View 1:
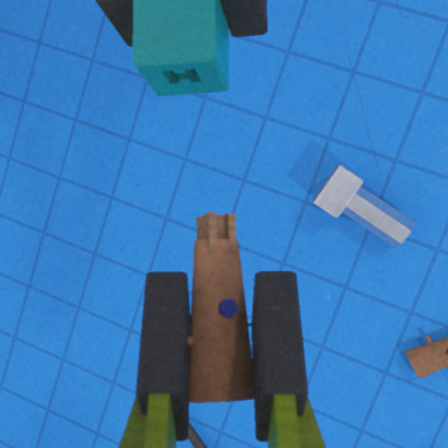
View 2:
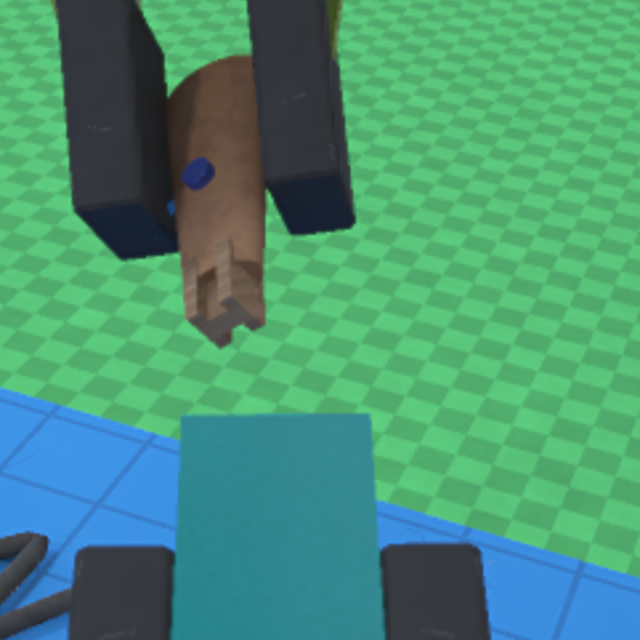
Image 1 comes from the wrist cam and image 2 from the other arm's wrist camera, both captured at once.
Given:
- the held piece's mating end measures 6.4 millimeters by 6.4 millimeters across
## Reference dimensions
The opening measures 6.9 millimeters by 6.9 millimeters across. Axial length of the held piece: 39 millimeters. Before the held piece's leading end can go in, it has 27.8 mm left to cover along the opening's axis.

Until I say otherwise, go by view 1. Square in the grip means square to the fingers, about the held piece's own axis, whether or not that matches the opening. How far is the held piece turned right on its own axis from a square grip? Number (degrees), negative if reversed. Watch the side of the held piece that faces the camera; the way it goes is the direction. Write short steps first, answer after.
Across its tip, its midline runs from (202, 214) to (228, 216)
Square in the fingers, that would run from (200, 216) to (230, 215)
So it's rolled about 26° right
=> 26
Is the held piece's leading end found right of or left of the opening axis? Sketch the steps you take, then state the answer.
Tip at (215, 215), opening at (182, 76)
Gap along the axis ≈ 27.8 mm
Pushed straight in, it lands at (215, 91)
Its miss has a component of 33.2 px right
Scale that way ≈ 4.66 px/mm
Offset = 33.2 / 4.66 = 7.1 mm
=> Right
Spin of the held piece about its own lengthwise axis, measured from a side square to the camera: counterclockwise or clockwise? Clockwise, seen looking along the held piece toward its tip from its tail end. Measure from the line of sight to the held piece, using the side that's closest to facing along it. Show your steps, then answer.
Across its tip, its midline runs from (202, 214) to (228, 216)
Square to the camera, that would run from (200, 216) to (230, 215)
So it's rolled about 26° clockwise
=> Clockwise
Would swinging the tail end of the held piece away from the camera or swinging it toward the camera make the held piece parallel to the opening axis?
Away
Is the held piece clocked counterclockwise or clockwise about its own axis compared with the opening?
Clockwise
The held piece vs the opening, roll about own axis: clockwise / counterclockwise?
Clockwise
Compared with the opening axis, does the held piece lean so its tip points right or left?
Left
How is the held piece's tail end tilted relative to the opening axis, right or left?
Right
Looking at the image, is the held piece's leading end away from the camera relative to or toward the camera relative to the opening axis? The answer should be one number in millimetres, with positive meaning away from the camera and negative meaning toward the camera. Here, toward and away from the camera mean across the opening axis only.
8.7
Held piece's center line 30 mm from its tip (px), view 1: (220, 356)
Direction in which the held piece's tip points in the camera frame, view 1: [-0.03, -0.99, 0.17]
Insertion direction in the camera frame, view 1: [0.00, -0.99, 0.13]
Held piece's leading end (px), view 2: (225, 322)
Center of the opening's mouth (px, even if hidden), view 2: (274, 460)
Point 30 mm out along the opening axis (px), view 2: (272, 239)
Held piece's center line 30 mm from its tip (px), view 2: (218, 140)
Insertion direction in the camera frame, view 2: [-0.02, 0.77, -0.63]
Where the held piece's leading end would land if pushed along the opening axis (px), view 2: (221, 526)
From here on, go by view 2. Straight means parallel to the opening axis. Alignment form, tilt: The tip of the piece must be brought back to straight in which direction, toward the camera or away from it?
The tip must be brought back 2° toward the camera.
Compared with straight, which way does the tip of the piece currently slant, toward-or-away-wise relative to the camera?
Away from the camera
